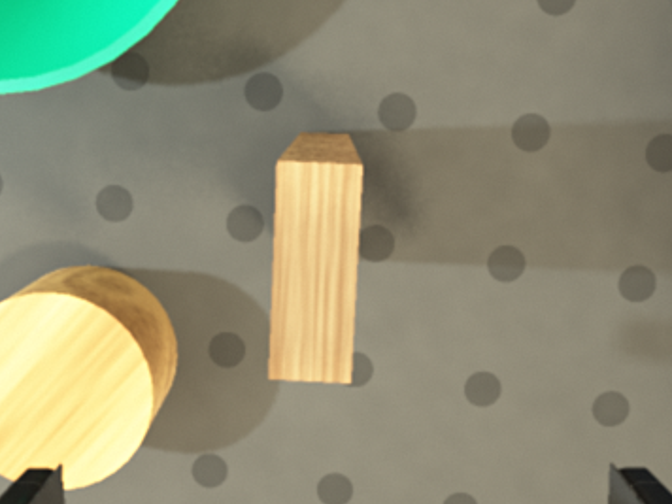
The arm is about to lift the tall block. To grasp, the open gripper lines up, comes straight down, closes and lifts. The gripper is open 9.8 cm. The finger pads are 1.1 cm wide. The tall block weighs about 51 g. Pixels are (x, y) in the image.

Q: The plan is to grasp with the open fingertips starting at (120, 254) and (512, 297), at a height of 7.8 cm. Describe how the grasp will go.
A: It's held firmly, and lifts cleanly.
